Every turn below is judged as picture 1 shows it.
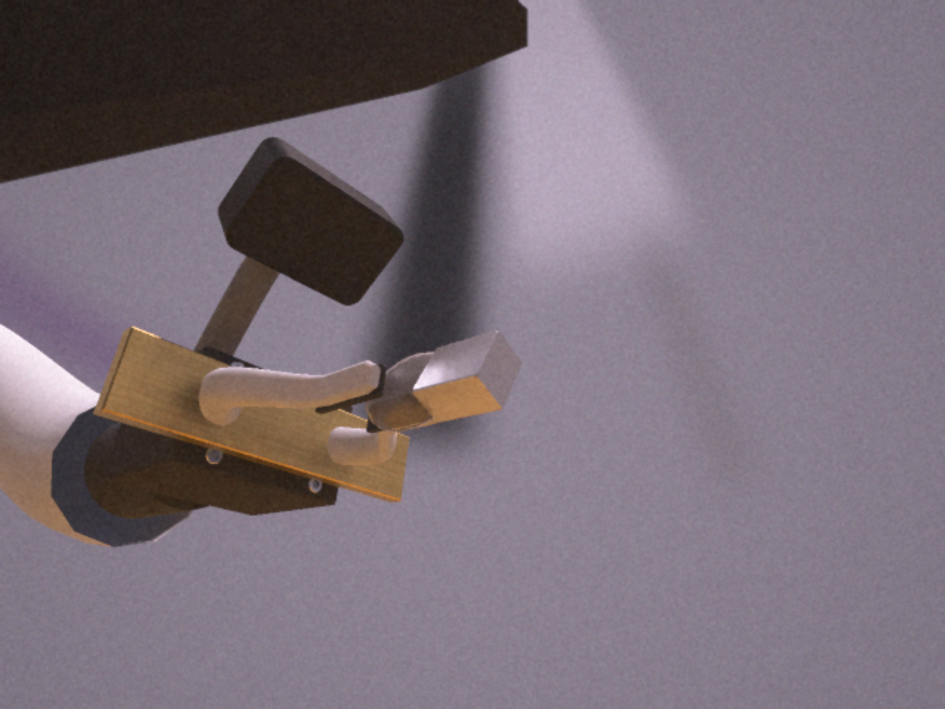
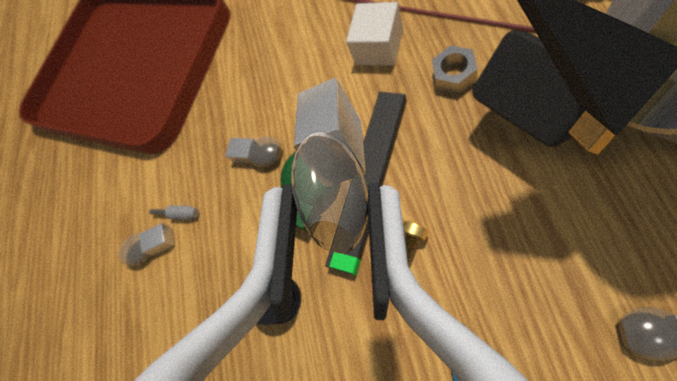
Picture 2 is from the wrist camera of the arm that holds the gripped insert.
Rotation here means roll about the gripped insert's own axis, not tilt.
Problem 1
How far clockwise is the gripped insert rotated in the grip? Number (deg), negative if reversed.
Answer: 23.9
